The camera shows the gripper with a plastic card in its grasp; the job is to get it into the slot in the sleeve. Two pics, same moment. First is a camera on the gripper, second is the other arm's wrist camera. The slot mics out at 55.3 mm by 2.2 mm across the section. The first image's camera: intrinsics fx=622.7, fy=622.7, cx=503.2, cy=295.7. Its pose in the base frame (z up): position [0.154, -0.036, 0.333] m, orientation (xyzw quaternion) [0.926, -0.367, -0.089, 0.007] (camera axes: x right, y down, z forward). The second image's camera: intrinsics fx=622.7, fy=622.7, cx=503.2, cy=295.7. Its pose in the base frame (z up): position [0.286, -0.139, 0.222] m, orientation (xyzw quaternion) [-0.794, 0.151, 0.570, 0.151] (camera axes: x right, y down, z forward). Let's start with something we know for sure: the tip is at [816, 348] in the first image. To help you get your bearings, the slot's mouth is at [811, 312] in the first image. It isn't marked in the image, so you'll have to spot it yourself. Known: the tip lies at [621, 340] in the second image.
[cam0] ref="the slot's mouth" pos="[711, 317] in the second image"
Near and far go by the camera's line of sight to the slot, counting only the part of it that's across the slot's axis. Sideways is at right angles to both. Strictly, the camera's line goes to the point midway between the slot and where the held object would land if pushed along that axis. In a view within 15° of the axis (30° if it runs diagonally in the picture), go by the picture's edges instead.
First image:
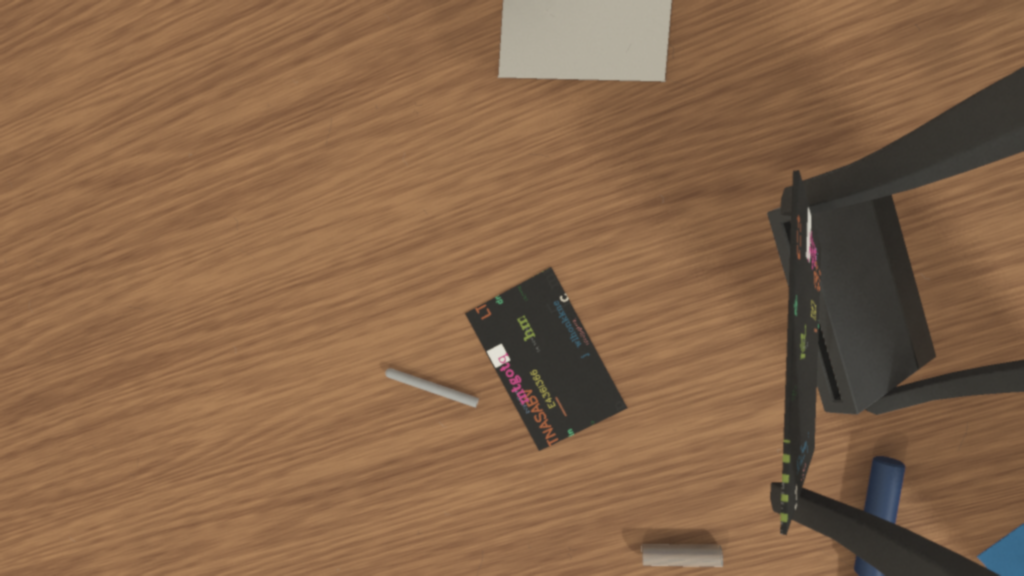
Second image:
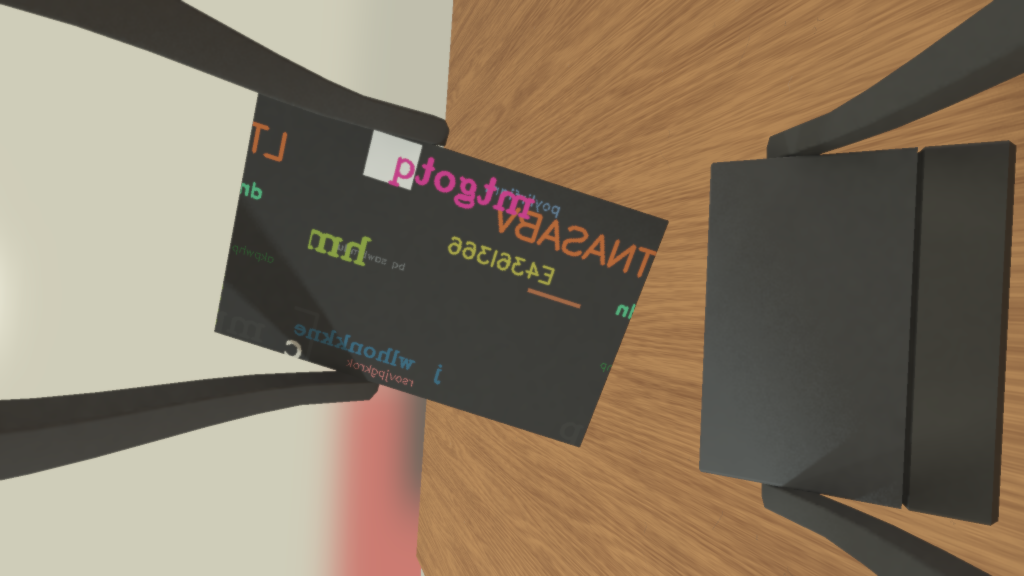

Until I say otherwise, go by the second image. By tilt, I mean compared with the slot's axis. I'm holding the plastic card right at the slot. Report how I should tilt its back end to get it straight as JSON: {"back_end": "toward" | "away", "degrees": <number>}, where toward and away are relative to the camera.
{"back_end": "away", "degrees": 34.1}

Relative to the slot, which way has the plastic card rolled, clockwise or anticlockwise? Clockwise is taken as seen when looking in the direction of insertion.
Clockwise

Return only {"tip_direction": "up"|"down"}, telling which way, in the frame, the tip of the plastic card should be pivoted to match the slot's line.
{"tip_direction": "up"}

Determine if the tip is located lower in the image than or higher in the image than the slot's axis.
Lower

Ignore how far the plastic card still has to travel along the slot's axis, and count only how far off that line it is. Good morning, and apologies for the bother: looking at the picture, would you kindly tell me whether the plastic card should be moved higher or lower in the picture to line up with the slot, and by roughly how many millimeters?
Higher, by 6.2 mm

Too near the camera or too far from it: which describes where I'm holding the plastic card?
Too near the camera.

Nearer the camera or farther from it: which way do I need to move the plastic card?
Farther from it.
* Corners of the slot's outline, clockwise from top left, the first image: [782, 223], [789, 222], [840, 400], [833, 400]
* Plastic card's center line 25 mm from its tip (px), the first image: [811, 348]
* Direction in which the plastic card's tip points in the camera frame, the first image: [0.48, 0.07, 0.87]
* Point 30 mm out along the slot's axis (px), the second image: [582, 310]
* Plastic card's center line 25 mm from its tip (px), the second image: [510, 304]
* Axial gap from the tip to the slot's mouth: 16.0 mm
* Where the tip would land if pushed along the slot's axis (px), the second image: [697, 346]
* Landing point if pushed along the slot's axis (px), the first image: [848, 328]
